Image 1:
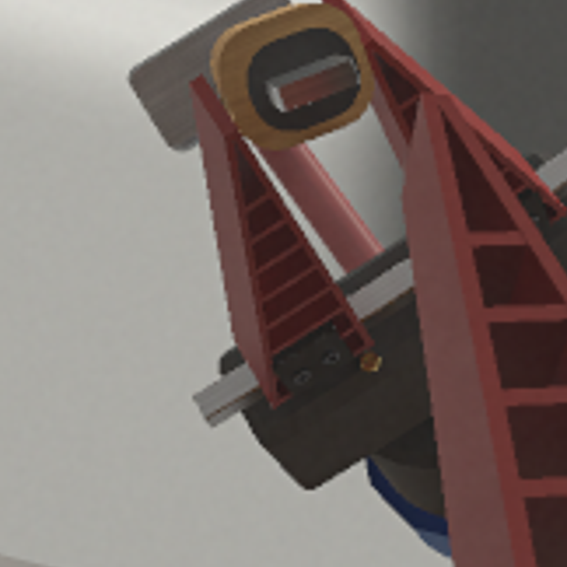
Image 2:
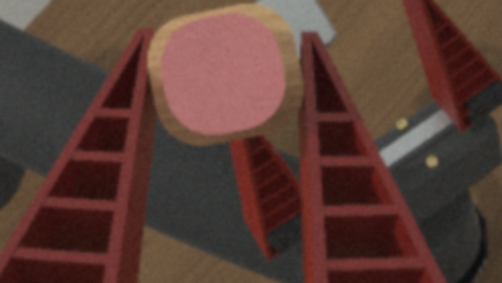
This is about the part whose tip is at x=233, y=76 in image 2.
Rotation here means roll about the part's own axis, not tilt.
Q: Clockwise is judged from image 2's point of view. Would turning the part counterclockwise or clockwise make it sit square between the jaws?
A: Clockwise
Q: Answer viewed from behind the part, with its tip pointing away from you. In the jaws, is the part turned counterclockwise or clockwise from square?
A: Counterclockwise
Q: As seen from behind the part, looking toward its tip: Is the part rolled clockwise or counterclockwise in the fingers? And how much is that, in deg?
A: Counterclockwise, 12°
